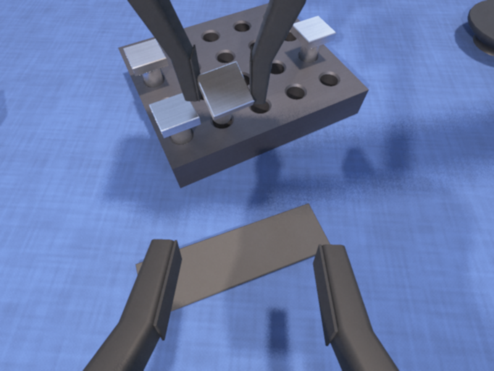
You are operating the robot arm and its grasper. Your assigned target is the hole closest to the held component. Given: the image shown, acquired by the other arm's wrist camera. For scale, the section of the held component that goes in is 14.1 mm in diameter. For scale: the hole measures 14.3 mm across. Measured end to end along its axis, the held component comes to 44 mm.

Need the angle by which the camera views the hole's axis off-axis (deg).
42°
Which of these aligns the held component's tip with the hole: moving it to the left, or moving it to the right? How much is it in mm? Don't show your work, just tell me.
0.0 mm
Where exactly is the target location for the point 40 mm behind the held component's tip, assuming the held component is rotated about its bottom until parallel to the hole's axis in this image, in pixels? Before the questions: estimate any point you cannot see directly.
[215, 66]
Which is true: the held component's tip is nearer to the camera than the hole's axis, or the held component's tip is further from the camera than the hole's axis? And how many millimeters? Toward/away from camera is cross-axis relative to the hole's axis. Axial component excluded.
further, 0.1 mm
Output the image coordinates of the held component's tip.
[221, 114]
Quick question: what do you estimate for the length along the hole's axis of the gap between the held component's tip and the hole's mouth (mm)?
5.4 mm
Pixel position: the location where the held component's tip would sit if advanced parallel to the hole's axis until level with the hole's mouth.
[222, 119]
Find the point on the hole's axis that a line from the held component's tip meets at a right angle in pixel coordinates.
[221, 114]
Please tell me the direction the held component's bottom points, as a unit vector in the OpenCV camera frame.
[-0.14, 0.08, 0.99]
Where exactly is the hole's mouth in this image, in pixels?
[222, 119]
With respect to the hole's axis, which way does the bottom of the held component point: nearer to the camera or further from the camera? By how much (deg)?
further, 25°
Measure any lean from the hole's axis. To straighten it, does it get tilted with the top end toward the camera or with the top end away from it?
Top away
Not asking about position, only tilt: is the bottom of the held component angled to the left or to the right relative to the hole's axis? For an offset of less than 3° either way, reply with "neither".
left
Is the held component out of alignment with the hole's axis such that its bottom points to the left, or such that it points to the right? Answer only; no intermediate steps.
left
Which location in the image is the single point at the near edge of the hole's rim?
[222, 127]
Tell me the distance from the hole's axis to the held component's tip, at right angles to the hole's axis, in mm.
0.1 mm
